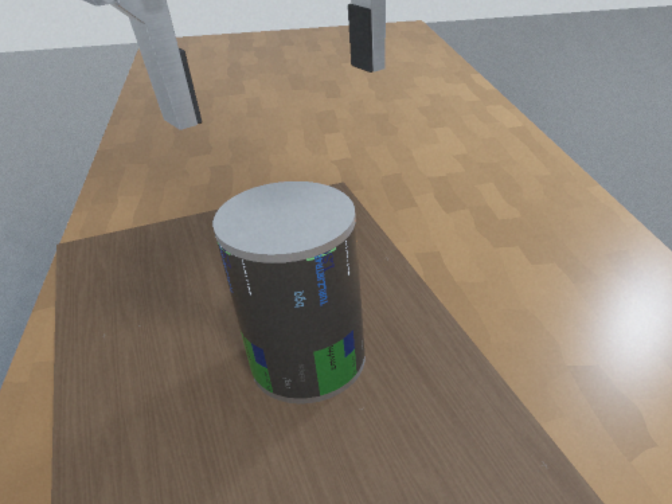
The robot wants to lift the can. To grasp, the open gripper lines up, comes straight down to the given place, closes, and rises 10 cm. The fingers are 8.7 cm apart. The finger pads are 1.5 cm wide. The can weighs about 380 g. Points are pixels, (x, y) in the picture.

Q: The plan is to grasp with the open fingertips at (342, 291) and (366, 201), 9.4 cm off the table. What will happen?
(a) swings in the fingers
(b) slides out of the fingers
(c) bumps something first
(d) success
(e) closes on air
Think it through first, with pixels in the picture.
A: Way in: clear.
The fingers overlap it by 1.6 cm from their tips.
They meet a corner or a slope.
That's too steep for friction to hold.
Answer: b
